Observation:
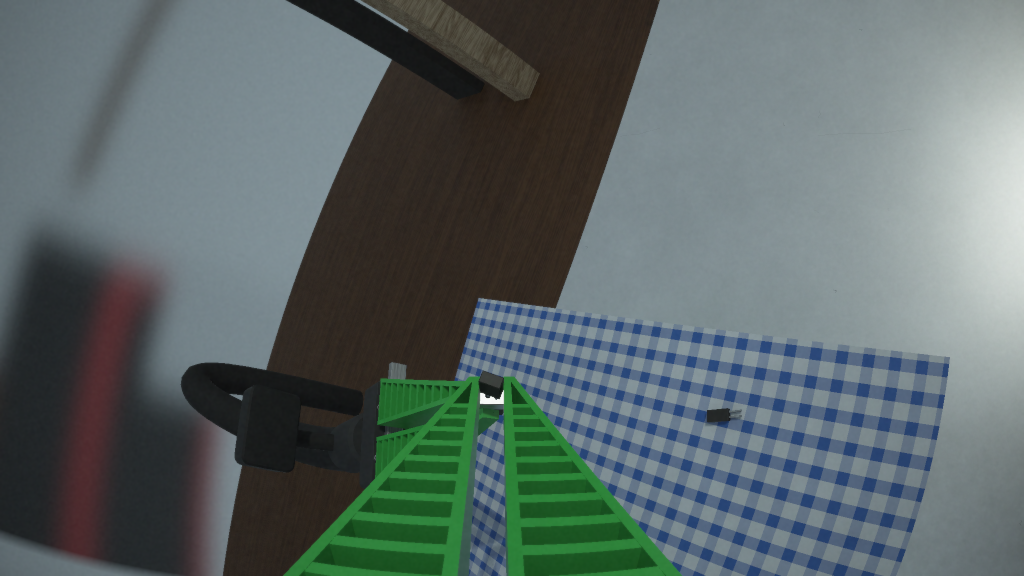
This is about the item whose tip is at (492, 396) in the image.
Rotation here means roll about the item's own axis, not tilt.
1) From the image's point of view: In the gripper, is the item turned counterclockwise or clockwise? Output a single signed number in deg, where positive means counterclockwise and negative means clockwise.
-20

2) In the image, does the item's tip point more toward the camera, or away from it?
Away

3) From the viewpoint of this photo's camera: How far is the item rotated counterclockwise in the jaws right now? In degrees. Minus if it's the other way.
-20
